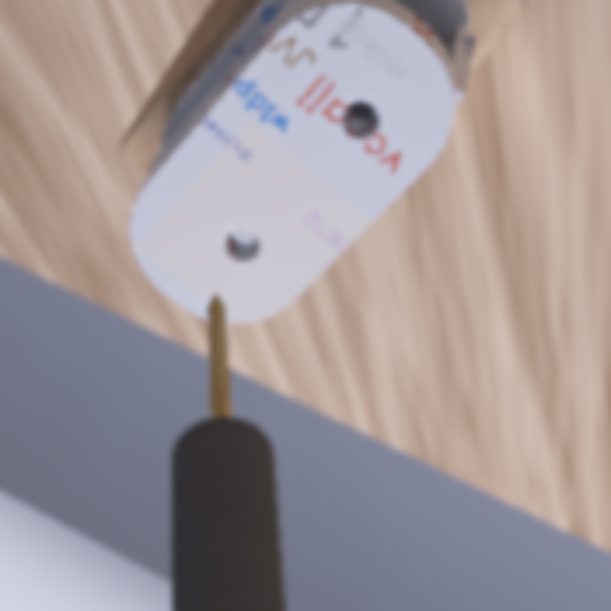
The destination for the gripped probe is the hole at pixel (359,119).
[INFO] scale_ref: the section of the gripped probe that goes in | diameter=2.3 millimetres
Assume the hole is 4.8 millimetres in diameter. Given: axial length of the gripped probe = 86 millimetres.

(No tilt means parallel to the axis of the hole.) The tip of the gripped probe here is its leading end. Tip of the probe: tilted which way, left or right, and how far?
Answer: 11° to the left
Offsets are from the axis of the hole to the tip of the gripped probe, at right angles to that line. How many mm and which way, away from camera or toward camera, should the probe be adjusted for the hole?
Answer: 4.2 mm toward the camera.
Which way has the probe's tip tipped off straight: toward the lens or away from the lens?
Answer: Away from the lens, by 4°.
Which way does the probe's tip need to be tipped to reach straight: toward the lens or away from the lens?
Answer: Toward the lens, by 4°.
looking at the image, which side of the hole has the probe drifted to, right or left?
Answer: left
